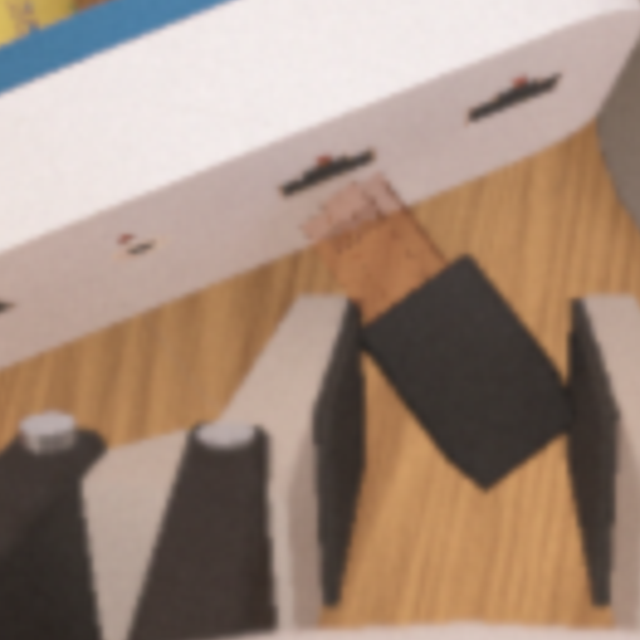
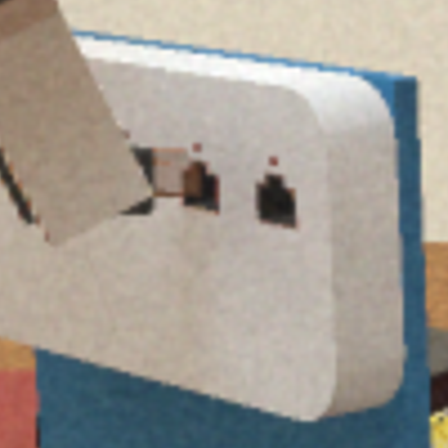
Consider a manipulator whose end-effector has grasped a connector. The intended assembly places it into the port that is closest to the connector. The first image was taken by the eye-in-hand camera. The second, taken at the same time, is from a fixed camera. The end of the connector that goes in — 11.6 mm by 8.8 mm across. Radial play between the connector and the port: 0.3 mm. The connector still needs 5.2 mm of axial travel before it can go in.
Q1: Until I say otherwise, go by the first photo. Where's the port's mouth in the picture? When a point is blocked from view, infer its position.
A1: (327, 173)
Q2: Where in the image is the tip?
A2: (342, 205)
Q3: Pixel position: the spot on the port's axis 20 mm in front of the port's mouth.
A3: (388, 320)
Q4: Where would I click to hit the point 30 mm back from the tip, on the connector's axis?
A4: (490, 403)
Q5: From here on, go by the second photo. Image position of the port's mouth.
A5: (200, 190)
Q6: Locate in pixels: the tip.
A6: (177, 176)
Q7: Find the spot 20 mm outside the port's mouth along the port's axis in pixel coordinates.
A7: (115, 204)
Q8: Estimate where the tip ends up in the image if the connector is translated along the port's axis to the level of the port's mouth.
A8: (199, 172)
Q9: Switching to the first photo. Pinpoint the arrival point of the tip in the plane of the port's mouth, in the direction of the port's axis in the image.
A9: (326, 166)
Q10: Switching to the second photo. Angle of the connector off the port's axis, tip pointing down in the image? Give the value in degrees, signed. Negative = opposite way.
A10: 4
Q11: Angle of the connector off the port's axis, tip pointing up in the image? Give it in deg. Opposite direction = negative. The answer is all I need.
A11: -4
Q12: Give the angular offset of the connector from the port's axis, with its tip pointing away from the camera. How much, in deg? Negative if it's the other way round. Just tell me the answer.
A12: 15
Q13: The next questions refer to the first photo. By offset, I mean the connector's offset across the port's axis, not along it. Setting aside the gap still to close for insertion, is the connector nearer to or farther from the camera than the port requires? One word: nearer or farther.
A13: nearer
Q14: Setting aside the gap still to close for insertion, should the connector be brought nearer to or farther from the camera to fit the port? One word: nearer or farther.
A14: farther
